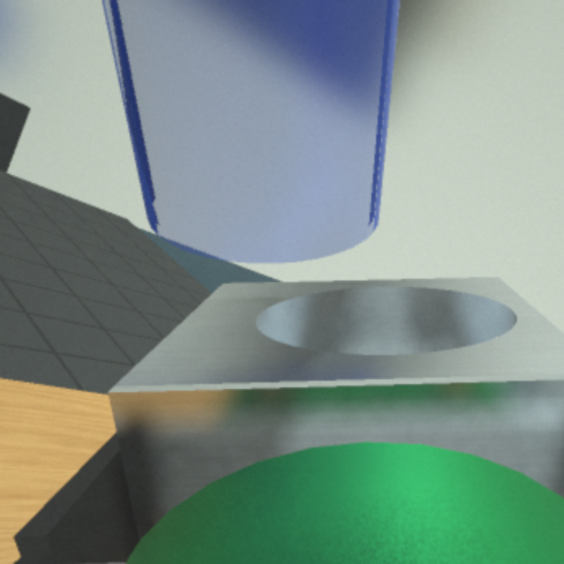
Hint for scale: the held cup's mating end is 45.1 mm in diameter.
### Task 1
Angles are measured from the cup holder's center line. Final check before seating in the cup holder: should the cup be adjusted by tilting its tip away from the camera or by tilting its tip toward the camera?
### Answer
It should be adjusted by tilting its tip 18° toward the camera.

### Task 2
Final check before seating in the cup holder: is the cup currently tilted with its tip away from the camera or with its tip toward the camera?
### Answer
It is tilted with its tip 18° away from the camera.

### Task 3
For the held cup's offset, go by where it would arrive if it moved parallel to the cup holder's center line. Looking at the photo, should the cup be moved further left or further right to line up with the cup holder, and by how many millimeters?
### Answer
Further right, 22.6 mm

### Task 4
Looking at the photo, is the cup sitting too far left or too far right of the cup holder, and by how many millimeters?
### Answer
Too far left, 22.6 mm

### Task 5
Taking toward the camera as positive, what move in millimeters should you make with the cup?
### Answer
10.0 mm

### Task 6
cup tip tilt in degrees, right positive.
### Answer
-4

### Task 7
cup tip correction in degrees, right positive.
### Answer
4

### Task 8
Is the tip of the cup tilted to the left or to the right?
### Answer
The tip is tilted to the left.
